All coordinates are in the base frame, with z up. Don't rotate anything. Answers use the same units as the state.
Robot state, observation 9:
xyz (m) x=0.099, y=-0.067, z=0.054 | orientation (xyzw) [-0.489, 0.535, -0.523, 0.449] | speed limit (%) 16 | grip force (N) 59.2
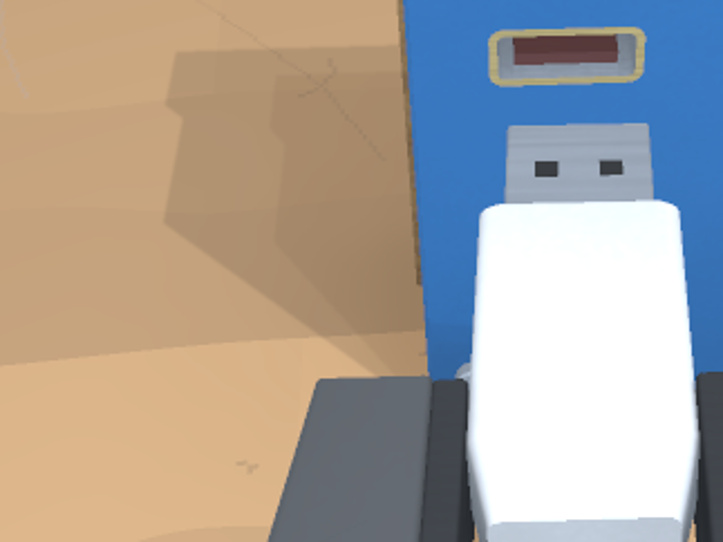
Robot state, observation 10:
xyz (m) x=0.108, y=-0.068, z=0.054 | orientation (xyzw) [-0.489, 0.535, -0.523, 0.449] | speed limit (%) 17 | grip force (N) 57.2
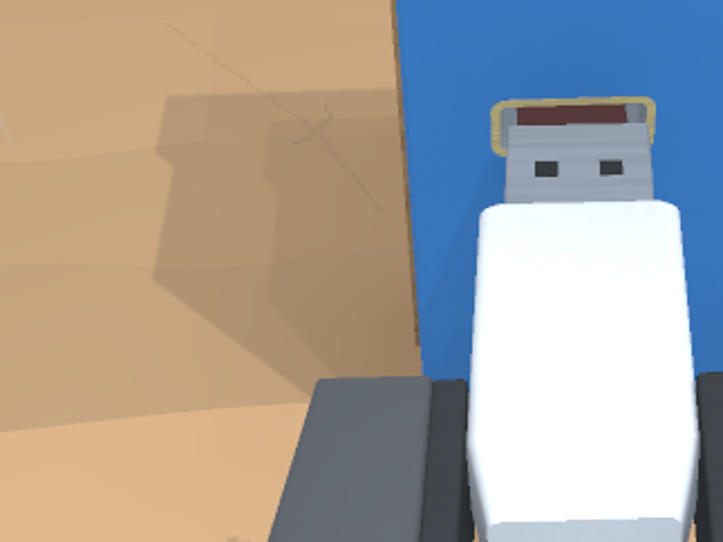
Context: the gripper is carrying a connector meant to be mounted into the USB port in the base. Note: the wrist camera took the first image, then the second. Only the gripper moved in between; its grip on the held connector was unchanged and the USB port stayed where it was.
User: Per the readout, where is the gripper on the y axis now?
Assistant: -0.068

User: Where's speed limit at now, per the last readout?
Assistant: 17%

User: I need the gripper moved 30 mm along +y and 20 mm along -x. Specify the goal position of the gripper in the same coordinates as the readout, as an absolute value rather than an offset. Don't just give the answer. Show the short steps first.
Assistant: Now at x=0.108, y=-0.068, z=0.054
Move by x=-0.020, y=0.030, z=0.000
x: 0.108 - 0.020 = 0.088
y: -0.068 + 0.030 = -0.038
z: 0.054 + 0.000 = 0.054
=> x=0.088, y=-0.038, z=0.054
